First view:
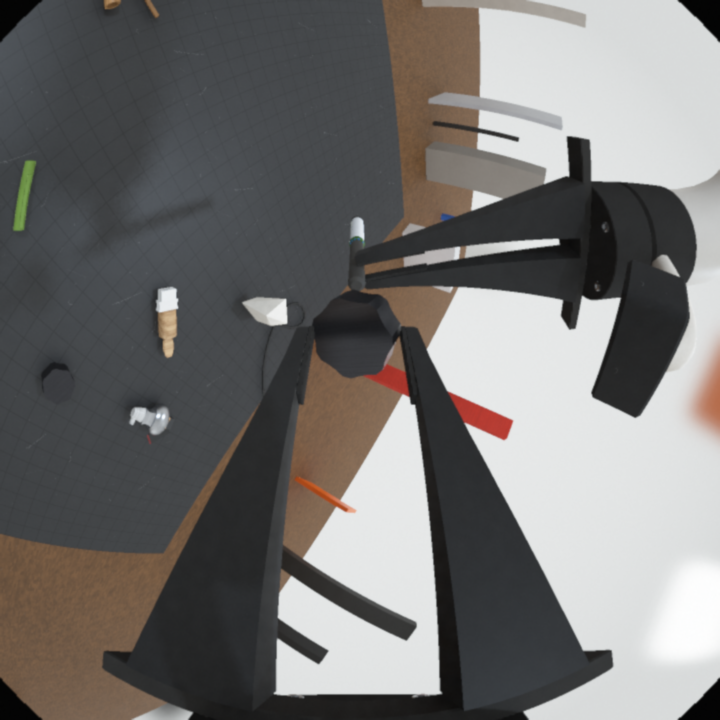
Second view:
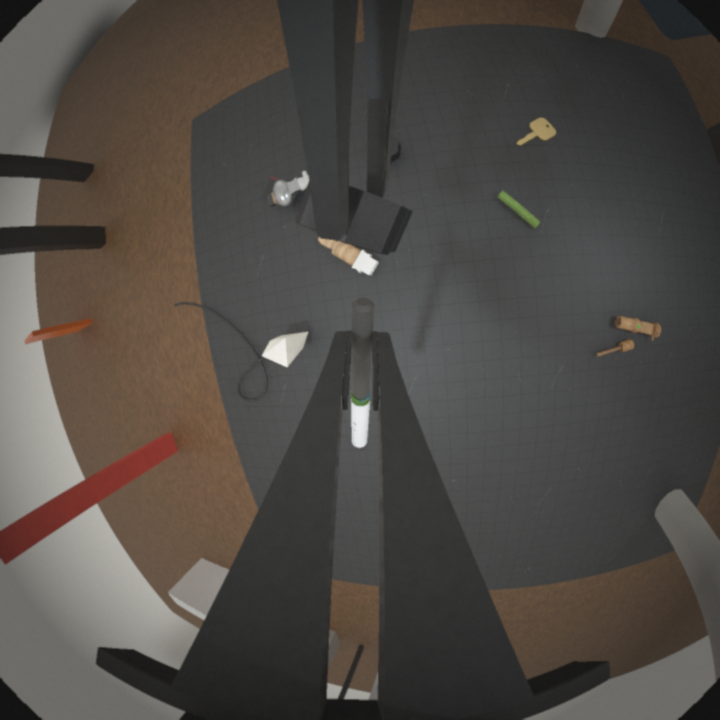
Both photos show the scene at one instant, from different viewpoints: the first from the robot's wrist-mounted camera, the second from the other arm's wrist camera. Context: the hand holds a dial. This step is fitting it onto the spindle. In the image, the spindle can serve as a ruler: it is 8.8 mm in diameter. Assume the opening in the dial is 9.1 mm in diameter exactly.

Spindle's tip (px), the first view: [356, 285]
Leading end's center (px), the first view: [362, 327]
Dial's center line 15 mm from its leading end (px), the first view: [350, 340]
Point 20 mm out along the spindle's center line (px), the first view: [356, 306]
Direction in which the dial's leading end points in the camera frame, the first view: [0.34, -0.43, 0.84]
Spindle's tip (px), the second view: [363, 301]
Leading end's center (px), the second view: [345, 234]
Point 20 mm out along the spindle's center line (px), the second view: [364, 254]
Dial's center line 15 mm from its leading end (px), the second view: [361, 191]
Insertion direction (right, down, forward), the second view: [-0.01, 0.67, 0.74]
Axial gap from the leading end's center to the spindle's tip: 28 mm
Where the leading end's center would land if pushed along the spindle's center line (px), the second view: [346, 302]
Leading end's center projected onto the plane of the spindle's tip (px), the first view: [362, 295]
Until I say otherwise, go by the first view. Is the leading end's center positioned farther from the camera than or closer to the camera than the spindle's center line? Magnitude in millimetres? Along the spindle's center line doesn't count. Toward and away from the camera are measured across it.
Farther, 6 mm
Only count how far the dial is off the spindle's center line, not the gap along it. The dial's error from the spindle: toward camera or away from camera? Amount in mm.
Away from camera, 6 mm.
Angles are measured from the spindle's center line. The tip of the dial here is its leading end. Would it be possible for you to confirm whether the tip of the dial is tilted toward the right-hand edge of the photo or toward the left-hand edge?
It is tilted toward the right-hand edge.
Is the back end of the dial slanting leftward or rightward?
It slants leftward.
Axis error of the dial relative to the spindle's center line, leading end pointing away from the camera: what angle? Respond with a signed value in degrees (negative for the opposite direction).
16
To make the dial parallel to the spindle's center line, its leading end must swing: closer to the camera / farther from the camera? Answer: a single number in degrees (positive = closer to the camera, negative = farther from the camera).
16
